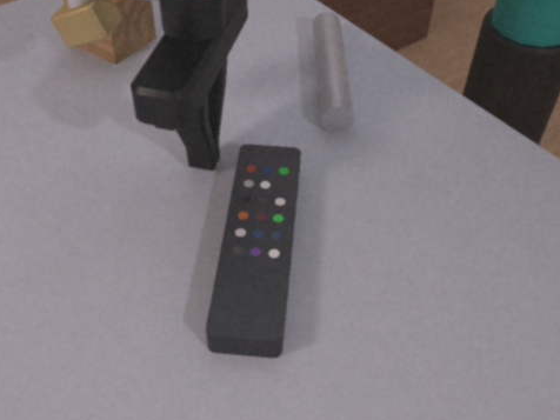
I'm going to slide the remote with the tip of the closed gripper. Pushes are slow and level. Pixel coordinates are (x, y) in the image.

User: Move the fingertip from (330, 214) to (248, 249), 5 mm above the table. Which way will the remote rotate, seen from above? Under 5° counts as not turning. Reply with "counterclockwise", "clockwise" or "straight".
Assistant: straight
